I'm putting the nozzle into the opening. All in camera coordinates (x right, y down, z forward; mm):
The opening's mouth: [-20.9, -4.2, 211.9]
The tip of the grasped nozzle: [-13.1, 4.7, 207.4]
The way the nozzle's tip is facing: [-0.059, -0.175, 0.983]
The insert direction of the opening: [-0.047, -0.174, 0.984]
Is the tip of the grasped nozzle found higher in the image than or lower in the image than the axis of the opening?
lower
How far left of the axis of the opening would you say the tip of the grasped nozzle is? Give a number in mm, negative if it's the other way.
-7.5
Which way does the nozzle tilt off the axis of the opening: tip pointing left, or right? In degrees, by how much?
left, 0.7°
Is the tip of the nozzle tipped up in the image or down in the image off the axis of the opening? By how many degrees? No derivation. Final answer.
up, 0.1°
